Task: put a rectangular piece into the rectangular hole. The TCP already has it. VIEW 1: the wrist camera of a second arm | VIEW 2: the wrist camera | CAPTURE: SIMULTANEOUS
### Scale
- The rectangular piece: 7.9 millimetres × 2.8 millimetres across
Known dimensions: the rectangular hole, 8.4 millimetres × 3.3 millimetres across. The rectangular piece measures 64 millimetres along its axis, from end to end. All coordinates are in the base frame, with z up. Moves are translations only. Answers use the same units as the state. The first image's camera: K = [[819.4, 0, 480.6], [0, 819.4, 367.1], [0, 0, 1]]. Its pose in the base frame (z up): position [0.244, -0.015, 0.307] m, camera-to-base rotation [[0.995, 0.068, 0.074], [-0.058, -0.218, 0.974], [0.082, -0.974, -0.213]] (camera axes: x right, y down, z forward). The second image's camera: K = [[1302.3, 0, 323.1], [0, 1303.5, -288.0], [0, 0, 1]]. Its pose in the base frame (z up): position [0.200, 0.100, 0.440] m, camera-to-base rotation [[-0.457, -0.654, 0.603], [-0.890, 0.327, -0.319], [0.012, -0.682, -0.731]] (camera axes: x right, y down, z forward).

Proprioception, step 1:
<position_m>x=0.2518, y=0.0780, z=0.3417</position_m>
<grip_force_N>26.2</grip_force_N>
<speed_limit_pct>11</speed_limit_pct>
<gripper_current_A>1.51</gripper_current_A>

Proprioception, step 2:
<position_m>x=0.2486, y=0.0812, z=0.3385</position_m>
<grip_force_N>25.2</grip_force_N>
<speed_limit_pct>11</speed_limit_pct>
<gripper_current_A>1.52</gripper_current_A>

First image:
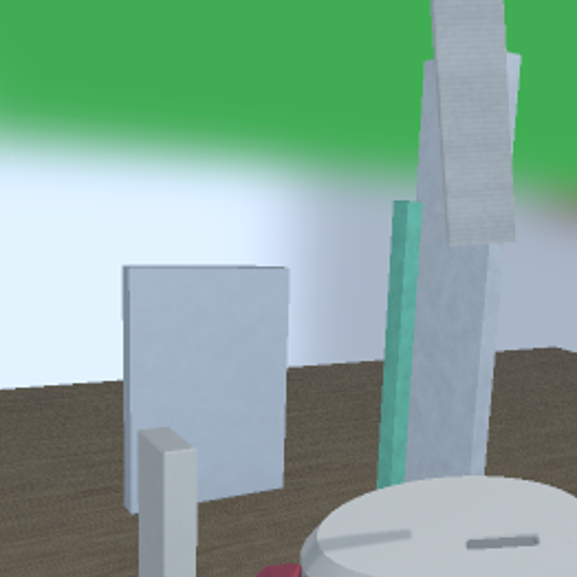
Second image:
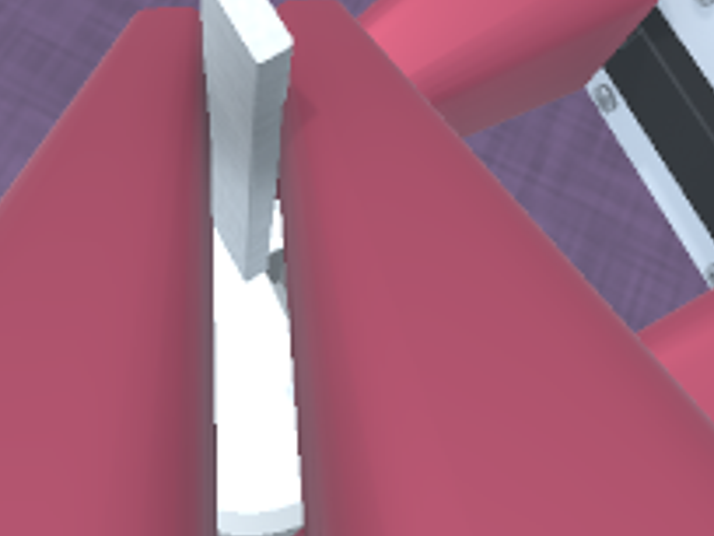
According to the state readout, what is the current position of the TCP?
x=0.2486, y=0.0812, z=0.3385
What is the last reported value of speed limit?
11%
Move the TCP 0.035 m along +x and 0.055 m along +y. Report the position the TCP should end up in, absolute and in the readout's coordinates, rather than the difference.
x=0.2836, y=0.1362, z=0.3385
